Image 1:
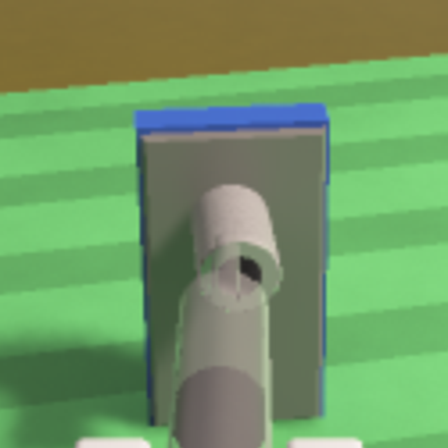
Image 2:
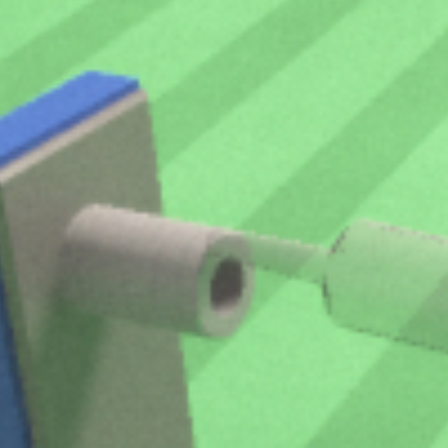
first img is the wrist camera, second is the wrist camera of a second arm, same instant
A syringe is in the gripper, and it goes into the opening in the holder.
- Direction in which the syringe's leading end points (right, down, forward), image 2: [-0.86, -0.27, 0.42]

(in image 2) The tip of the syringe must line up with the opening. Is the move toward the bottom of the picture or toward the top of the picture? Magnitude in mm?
Down, 5.6 mm

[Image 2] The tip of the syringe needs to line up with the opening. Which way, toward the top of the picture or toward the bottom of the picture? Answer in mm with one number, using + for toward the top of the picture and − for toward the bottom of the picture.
-5.6
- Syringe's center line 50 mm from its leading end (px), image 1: [220, 410]
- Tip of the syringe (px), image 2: [215, 241]

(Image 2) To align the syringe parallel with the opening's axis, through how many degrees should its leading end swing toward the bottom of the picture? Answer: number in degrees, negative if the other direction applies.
2

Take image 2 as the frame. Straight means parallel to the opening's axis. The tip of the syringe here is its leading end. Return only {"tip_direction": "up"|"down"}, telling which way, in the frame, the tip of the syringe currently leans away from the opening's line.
{"tip_direction": "up"}
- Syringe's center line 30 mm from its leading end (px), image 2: [403, 285]
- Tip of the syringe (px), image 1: [226, 241]
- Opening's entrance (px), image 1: [239, 276]
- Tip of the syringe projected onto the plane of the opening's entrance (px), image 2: [211, 240]
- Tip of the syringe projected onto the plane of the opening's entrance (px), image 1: [225, 239]
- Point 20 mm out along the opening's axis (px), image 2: [355, 311]
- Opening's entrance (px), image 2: [227, 286]
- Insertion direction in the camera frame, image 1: [-0.06, -0.40, 0.91]

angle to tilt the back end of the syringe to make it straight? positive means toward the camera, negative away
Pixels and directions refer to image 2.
-5°
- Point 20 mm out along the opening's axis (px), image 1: [249, 337]

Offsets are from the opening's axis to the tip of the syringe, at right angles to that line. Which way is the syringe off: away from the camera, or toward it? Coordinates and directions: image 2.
toward

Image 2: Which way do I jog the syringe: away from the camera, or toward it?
away
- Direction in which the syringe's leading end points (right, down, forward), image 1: [0.02, -0.40, 0.92]
